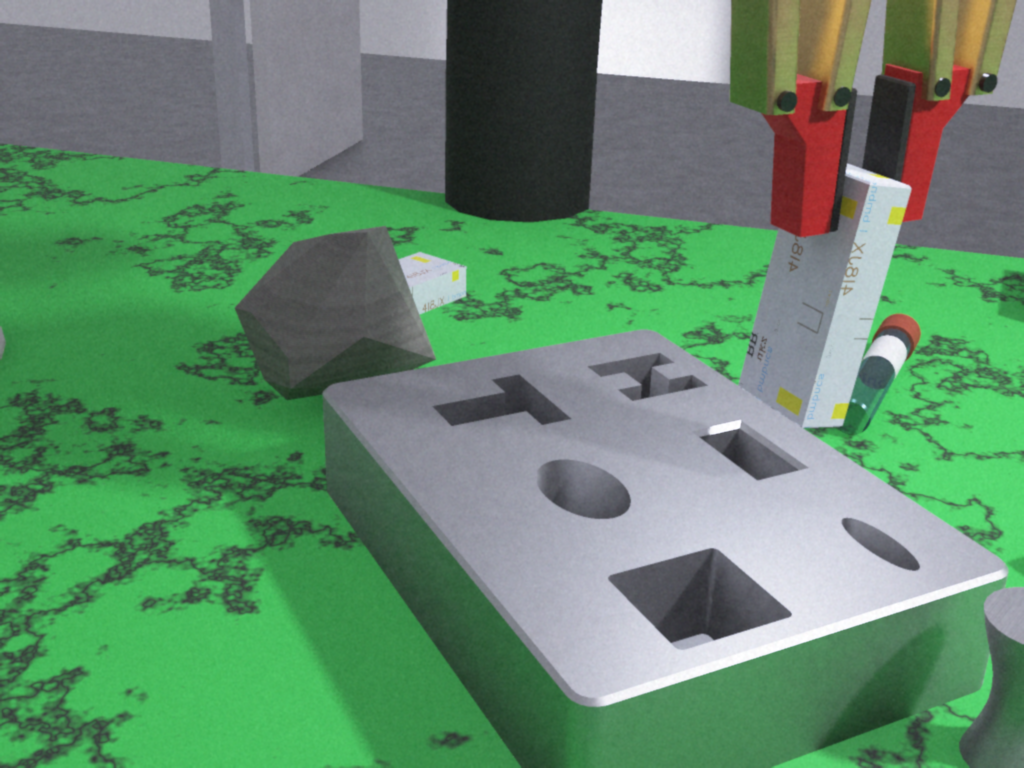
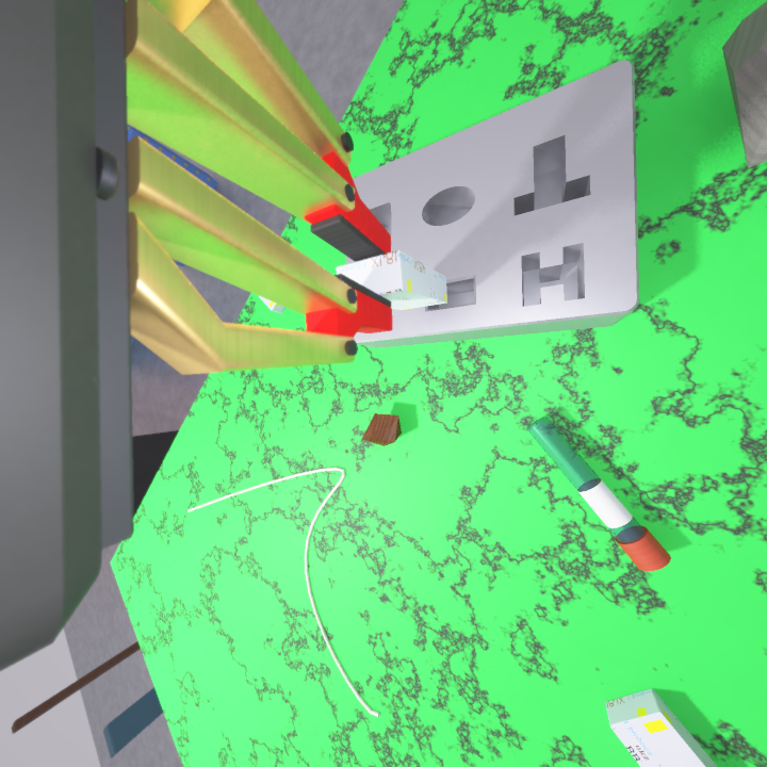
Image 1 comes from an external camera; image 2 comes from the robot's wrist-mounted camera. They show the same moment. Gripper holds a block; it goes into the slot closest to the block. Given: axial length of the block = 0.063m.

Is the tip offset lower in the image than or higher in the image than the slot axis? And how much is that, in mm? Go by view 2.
3.3 mm lower
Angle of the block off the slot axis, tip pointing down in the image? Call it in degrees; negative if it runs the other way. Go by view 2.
-10
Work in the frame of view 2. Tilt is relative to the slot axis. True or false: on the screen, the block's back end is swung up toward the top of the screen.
False
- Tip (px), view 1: [788, 406]
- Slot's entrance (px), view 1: [748, 449]
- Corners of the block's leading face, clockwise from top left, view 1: [740, 387], [776, 387], [838, 426], [802, 427]
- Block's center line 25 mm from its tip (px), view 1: [813, 316]
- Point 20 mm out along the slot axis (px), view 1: [756, 382]
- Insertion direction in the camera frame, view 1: [-0.03, 0.91, 0.42]
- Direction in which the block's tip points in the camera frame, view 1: [-0.18, 0.92, 0.34]
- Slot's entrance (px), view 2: [449, 293]
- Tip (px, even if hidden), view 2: [423, 294]
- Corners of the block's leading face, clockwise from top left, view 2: [400, 287], [445, 278], [446, 302], [402, 309]
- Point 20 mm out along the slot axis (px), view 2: [439, 283]
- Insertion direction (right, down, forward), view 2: [0.48, -0.01, 0.88]
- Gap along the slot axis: 16.9 mm
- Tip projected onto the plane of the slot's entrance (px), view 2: [432, 301]
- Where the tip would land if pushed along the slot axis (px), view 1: [781, 463]
